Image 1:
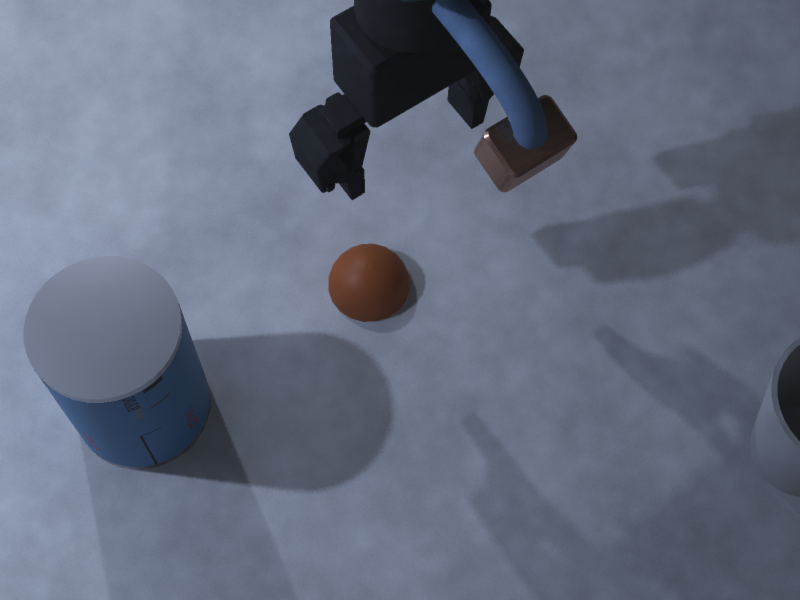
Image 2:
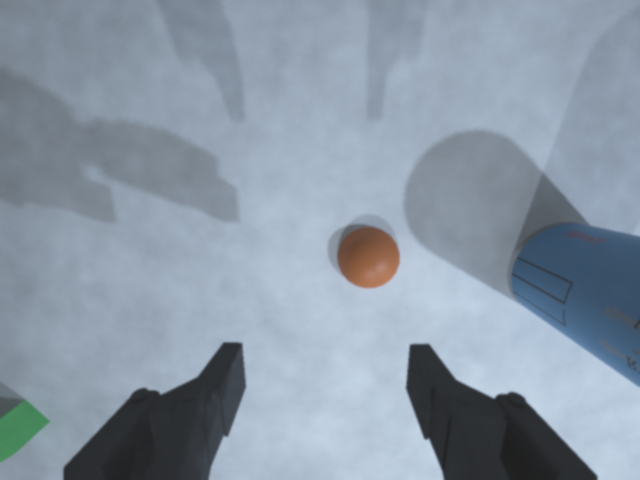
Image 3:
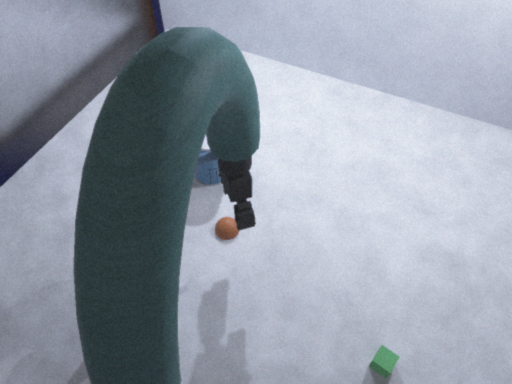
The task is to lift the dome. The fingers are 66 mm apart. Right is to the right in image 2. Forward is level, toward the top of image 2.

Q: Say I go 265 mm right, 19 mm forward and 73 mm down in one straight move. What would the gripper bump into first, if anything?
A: The can
